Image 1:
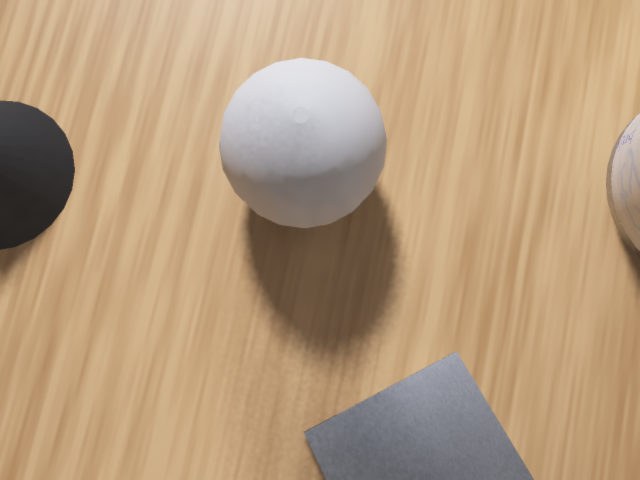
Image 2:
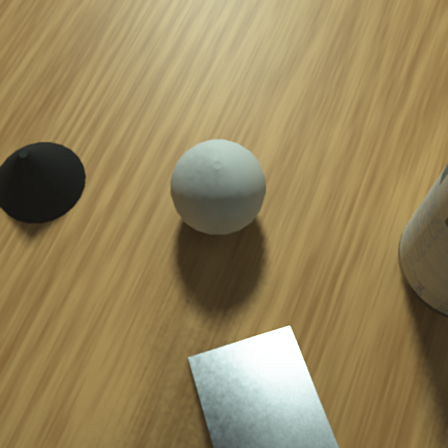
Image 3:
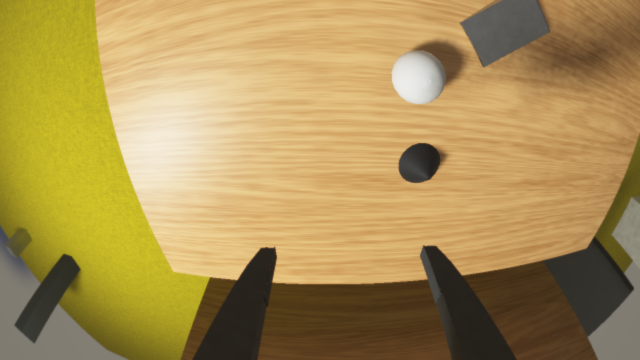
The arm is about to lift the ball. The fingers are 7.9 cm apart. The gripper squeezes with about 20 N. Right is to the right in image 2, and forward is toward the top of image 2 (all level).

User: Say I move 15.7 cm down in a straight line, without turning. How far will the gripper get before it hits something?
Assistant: All the way
